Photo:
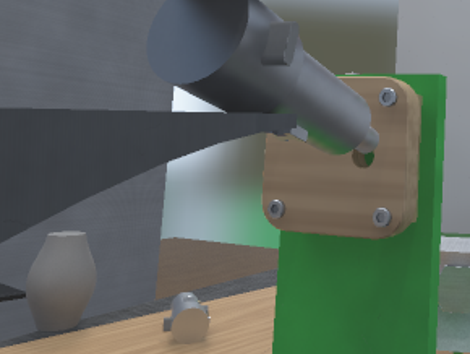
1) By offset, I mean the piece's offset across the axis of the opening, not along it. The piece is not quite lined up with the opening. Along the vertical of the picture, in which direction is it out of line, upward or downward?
Upward

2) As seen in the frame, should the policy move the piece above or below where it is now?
Below

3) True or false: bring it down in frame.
True

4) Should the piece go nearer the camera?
No

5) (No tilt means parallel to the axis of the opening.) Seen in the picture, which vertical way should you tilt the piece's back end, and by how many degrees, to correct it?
Down, 14°

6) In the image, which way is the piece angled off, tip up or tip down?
Tip down
